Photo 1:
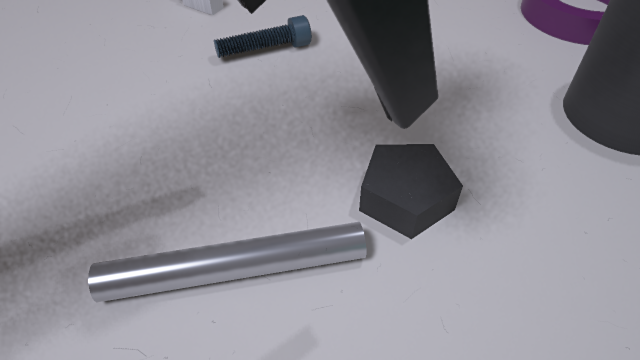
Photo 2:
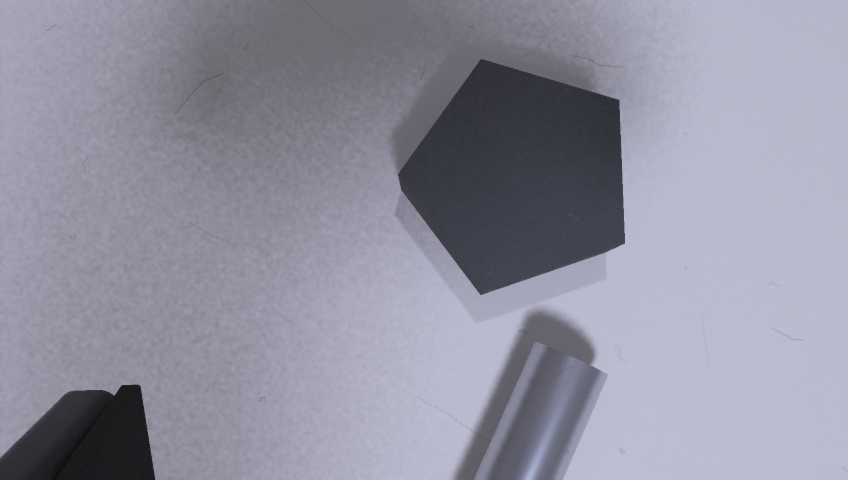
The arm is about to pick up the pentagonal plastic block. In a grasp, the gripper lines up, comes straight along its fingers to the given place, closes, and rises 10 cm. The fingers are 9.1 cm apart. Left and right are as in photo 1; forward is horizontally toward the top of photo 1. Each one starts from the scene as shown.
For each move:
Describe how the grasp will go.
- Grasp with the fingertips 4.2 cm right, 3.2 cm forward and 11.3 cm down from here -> It's held firmly, and lifts cleanly.
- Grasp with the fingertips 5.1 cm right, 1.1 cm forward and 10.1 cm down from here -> It slips out of the fingers as they lift.
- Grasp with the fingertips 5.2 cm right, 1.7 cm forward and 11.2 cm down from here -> It's held firmly, and lifts cleanly.
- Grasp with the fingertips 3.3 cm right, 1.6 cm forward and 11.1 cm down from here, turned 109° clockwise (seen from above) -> It's held firmly, and lifts cleanly.
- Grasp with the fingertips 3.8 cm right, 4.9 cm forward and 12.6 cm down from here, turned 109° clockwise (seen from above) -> A finger hits the table on the way in.
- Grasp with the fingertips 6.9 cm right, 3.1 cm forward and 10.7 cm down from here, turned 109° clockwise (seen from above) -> A finger hits the pentagonal plastic block on the way in.
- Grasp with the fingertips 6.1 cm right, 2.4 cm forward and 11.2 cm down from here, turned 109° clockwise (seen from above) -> It's held firmly, and lifts cleanly.
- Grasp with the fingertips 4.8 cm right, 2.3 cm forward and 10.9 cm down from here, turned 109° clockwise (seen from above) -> It's held firmly, and lifts cleanly.
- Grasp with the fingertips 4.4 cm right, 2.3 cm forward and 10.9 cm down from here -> It's held firmly, and lifts cleanly.
